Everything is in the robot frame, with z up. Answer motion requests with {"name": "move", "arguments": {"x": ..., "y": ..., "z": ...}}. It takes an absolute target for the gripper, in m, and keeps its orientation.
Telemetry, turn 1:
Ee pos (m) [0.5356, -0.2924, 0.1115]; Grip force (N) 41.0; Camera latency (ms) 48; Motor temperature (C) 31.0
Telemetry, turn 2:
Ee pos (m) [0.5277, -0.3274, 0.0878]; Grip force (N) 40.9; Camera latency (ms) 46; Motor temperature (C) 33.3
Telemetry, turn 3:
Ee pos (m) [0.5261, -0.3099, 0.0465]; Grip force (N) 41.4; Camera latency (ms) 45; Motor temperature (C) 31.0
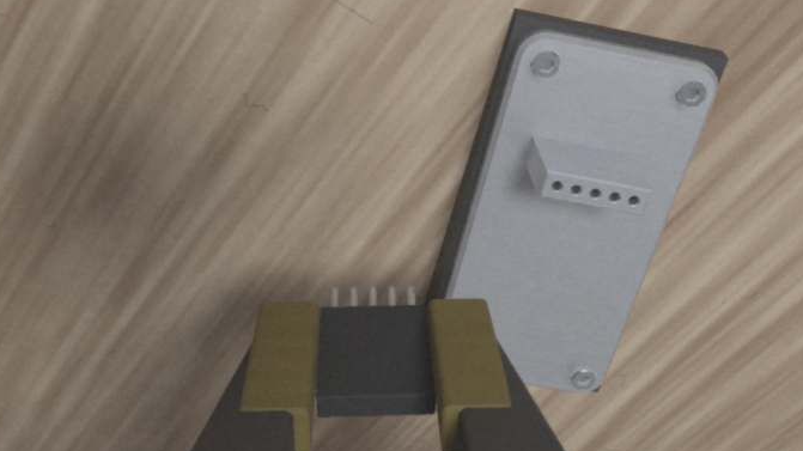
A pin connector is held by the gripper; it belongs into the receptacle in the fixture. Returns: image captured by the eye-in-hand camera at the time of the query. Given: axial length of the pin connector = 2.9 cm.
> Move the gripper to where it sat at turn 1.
{"name": "move", "arguments": {"x": 0.5356, "y": -0.2924, "z": 0.1115}}

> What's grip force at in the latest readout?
41.4 N
